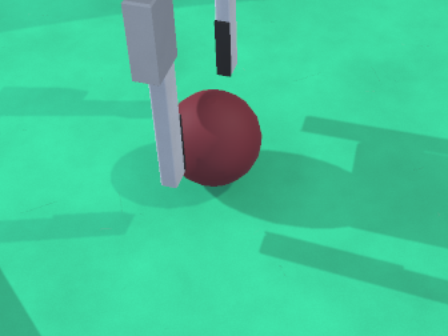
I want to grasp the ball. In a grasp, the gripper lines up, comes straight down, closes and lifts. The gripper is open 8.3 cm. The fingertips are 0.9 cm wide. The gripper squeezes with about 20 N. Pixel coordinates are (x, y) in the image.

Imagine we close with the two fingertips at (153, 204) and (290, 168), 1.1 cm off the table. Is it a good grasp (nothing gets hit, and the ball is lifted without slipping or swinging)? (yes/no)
no
